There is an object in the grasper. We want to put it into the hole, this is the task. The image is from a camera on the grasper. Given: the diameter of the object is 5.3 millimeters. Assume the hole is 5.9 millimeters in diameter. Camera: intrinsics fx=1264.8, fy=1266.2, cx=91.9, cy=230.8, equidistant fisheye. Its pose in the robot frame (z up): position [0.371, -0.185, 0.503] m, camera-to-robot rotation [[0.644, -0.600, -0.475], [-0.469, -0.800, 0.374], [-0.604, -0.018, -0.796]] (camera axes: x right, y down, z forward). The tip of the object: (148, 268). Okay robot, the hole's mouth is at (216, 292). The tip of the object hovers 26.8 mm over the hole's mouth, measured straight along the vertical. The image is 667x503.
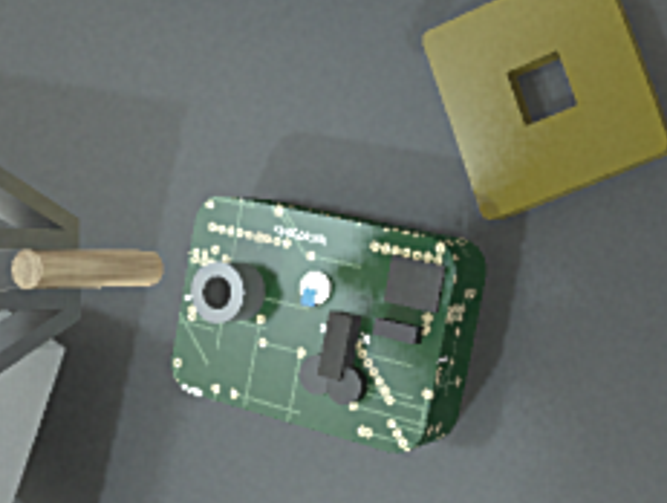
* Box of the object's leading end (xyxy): [134, 250, 163, 285]
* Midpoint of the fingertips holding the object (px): (58, 268)
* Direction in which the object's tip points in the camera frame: [0.60, 0.02, 0.80]
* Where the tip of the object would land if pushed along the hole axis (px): (238, 267)
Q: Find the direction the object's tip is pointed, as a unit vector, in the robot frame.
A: [0.00, 0.00, -1.00]
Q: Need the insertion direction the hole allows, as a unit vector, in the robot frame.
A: [0.00, 0.00, -1.00]
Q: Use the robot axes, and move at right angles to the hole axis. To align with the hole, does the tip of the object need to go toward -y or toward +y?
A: -y
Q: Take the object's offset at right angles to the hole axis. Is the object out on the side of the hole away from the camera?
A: No
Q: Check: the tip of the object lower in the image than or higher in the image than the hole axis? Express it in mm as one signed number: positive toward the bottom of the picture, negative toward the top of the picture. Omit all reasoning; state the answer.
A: -4
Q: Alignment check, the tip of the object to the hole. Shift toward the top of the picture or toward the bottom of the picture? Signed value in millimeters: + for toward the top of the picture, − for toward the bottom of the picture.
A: -4
